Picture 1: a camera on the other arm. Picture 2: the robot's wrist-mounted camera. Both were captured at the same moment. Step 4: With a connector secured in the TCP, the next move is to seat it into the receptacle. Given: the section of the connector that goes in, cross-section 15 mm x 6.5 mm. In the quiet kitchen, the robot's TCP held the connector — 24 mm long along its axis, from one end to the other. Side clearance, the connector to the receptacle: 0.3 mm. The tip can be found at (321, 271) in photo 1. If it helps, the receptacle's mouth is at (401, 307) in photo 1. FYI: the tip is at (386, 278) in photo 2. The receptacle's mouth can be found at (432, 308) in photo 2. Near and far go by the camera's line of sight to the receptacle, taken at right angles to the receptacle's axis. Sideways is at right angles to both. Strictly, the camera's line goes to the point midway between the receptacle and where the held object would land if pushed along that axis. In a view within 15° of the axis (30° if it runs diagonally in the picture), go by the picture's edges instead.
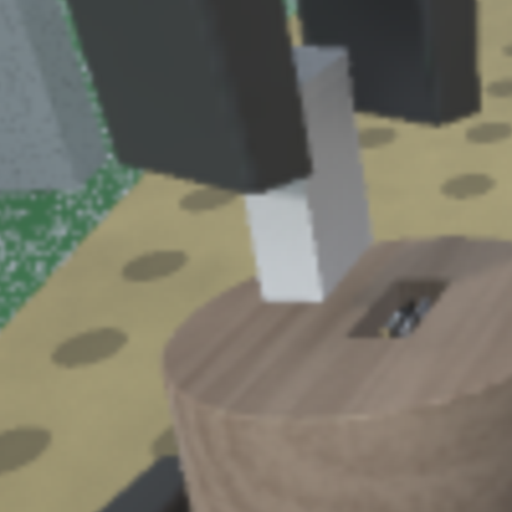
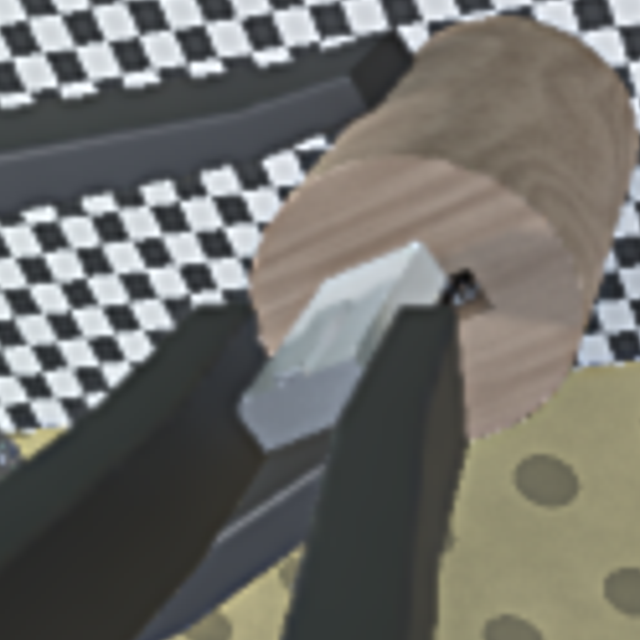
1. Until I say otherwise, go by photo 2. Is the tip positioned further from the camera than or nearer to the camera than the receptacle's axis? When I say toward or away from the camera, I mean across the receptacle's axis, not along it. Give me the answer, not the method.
Nearer

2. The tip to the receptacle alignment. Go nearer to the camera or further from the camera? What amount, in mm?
4.6 mm further

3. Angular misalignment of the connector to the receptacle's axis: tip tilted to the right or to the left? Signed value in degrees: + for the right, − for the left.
0.3

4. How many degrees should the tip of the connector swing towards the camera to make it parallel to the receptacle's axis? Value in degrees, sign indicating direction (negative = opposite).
-3.1

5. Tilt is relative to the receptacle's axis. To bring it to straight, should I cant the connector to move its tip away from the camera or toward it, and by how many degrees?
Tip away from the camera, 3.1°

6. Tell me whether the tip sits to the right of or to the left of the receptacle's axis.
Left

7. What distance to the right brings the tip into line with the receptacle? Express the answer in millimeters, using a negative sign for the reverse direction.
7.2

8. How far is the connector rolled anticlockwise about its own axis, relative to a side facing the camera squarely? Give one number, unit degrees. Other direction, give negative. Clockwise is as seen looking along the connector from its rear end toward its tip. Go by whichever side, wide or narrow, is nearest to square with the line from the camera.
-31.3

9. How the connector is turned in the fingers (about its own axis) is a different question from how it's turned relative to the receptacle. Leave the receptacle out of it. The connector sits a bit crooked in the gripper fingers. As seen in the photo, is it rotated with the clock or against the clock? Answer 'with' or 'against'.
against

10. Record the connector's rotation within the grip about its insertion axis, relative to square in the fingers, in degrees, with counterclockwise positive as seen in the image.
+26.9°
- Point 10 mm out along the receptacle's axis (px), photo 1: (390, 228)
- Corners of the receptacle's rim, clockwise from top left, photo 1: (395, 278), (454, 278), (407, 338), (343, 338)
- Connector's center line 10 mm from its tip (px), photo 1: (308, 192)
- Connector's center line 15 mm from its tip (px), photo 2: (342, 351)
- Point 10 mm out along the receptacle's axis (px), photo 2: (409, 352)
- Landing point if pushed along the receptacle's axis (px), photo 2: (398, 259)
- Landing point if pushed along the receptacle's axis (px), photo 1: (327, 308)
